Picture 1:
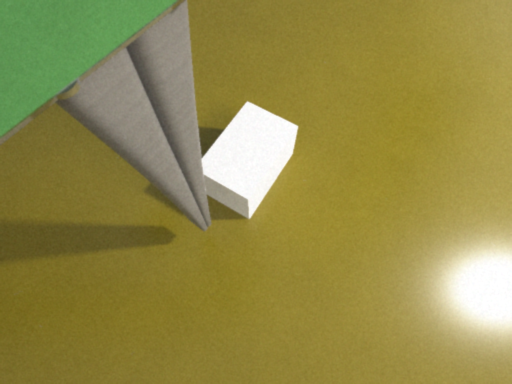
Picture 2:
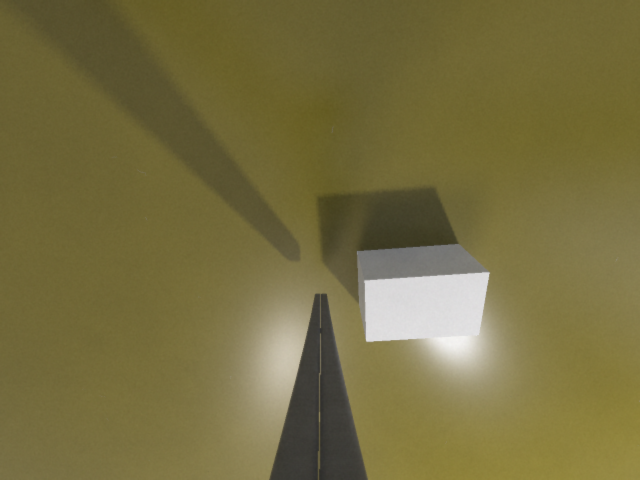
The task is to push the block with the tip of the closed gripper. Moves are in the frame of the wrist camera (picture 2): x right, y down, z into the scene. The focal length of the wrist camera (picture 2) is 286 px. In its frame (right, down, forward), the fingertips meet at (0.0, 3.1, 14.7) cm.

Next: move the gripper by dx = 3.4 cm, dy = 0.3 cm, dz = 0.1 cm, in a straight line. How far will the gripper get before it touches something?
About 1.8 cm

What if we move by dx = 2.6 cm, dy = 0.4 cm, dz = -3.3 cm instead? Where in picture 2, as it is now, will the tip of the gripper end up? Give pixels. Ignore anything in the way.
(385, 326)
